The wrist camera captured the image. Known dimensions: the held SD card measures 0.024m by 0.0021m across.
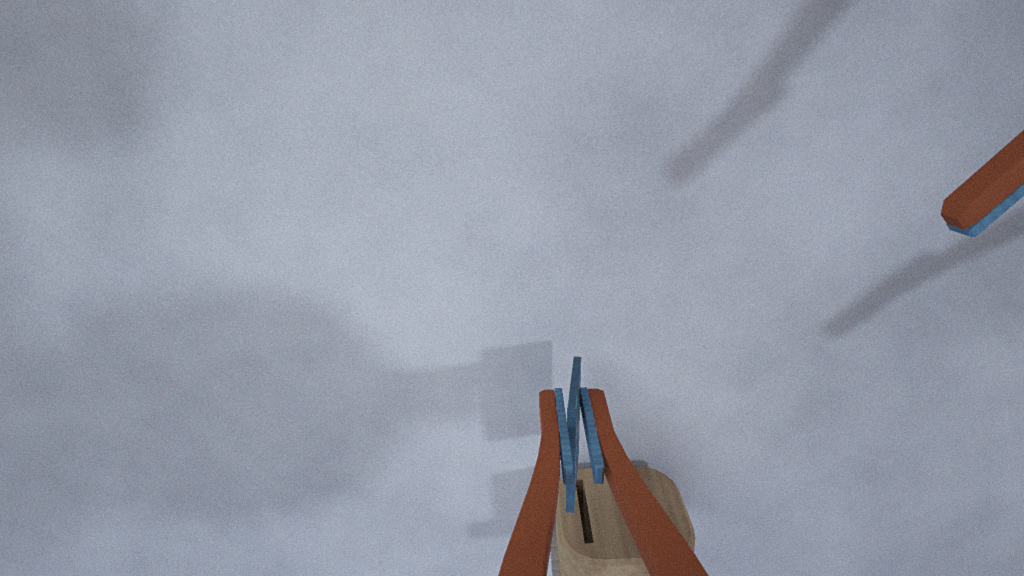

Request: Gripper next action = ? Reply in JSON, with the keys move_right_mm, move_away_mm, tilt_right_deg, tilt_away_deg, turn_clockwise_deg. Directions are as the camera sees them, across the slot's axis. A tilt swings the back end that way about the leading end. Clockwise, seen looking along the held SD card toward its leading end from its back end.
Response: {"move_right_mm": 2.9, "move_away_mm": 2.6, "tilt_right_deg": -2, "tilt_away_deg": 0, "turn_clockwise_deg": -9}

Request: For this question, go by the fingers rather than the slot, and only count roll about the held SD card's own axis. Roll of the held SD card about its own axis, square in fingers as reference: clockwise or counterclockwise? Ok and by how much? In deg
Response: clockwise, 9°

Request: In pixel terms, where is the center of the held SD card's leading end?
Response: [572, 480]

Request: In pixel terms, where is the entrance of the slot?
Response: [583, 509]

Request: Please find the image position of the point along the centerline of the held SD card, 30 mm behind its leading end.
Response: [574, 386]

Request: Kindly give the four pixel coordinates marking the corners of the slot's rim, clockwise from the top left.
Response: [575, 479], [583, 479], [593, 543], [584, 543]

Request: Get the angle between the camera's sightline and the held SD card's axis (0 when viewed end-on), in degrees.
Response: 48°

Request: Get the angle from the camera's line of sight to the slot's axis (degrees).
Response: 46°

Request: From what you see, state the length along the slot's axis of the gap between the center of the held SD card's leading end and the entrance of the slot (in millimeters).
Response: 13 mm

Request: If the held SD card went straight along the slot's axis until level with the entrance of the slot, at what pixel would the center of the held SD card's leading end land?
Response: [573, 515]
